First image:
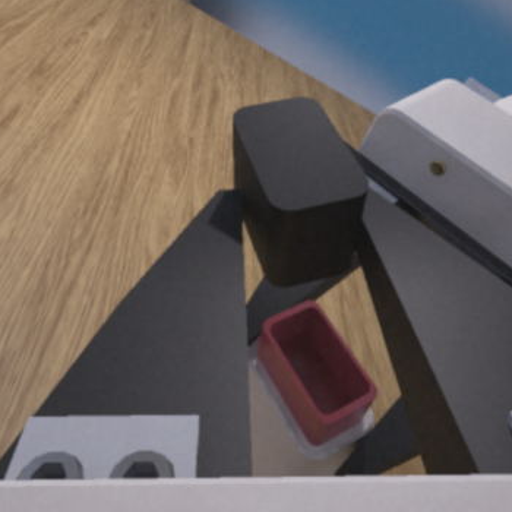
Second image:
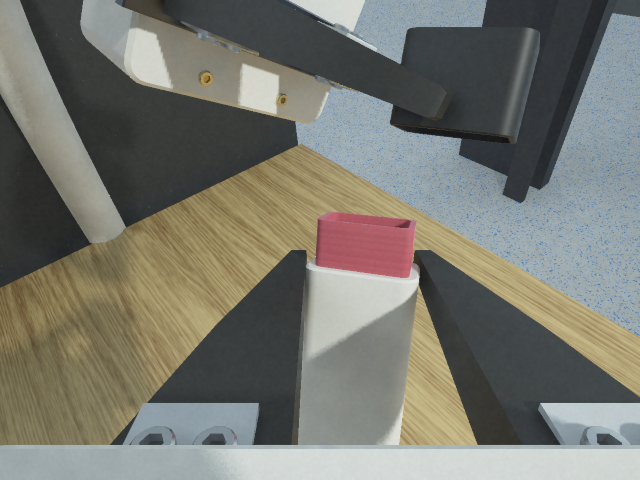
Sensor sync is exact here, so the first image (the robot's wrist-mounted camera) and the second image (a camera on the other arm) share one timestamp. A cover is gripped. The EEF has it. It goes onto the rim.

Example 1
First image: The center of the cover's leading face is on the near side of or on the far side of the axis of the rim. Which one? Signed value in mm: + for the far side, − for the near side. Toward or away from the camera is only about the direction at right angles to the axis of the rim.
+12.5
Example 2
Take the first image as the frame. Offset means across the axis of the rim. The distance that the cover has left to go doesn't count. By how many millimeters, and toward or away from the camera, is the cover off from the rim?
12.5 mm away from the camera.
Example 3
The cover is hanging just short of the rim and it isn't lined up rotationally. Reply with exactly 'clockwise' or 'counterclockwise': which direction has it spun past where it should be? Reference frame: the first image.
clockwise
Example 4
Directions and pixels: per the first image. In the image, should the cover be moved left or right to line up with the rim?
Right
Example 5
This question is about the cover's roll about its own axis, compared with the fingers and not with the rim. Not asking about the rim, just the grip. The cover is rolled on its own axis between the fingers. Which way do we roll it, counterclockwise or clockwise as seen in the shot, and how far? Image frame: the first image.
Clockwise, 15°
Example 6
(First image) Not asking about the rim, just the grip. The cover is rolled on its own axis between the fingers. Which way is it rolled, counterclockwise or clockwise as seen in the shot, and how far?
Counterclockwise, 15°
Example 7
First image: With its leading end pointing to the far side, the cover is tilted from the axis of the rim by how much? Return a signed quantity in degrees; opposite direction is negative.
-1
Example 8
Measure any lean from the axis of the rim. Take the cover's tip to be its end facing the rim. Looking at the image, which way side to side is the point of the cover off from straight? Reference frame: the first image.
Right
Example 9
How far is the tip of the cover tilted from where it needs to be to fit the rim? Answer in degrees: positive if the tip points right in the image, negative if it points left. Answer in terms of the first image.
+6°
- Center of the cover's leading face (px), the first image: (289, 226)
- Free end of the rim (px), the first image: (318, 357)
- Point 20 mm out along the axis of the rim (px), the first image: (338, 307)
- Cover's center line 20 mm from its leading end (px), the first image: (296, 151)
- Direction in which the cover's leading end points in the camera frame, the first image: [0.01, 0.73, 0.68]
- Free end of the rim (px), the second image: (368, 219)
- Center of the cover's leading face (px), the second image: (452, 134)
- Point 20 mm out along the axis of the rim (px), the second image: (374, 141)
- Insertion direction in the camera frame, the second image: [-0.06, 0.97, 0.23]
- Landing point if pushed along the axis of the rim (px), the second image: (439, 227)
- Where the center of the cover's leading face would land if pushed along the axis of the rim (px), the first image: (274, 288)
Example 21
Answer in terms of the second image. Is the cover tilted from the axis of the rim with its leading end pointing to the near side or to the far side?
Near side
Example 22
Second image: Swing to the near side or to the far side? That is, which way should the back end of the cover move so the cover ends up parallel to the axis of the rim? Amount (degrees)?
Near side, 3 degrees
